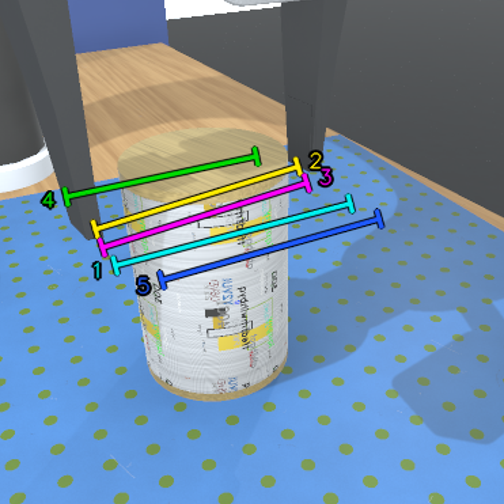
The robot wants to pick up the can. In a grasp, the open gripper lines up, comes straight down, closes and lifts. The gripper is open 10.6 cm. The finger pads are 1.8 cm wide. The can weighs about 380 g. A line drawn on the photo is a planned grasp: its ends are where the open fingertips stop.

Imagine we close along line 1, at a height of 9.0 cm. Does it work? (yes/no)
no
